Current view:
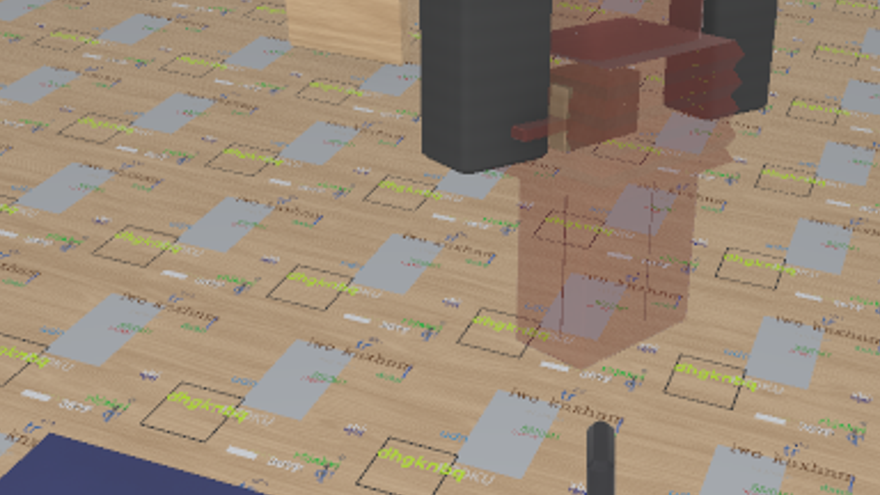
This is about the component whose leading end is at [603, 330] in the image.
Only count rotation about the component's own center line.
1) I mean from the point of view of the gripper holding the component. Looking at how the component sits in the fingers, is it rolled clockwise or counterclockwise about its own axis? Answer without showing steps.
counterclockwise
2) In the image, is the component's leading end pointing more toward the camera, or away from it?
away
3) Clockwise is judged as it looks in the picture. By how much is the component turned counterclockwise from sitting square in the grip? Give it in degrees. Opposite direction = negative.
6.6
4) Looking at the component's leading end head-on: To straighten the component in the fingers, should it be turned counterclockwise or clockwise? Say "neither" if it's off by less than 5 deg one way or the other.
counterclockwise
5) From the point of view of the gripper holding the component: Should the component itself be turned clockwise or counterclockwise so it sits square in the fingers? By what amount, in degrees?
clockwise, 6.6 deg
